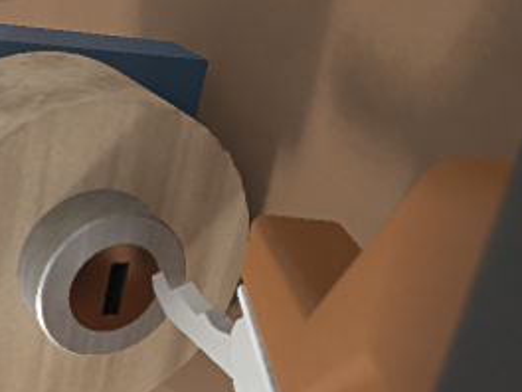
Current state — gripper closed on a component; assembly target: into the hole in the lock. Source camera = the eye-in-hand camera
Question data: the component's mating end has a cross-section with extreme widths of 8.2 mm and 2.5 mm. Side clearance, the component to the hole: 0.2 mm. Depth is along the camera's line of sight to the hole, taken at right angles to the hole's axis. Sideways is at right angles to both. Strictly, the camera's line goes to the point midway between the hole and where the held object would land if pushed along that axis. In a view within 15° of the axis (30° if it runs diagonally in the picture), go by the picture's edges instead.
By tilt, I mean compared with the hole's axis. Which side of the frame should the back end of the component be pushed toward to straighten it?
Left
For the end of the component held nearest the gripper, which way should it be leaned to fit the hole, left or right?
left
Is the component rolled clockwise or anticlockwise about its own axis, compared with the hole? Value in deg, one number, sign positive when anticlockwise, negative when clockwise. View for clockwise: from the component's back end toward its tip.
20
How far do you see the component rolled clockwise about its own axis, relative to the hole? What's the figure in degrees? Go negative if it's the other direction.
-20
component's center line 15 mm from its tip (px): (224, 336)
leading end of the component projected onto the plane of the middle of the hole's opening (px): (150, 269)
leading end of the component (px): (160, 279)
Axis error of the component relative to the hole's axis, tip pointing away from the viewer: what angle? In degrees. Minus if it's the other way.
-3
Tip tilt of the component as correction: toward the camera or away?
As correction, the tip should be tilted 3° away from the camera.
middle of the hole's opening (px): (115, 288)
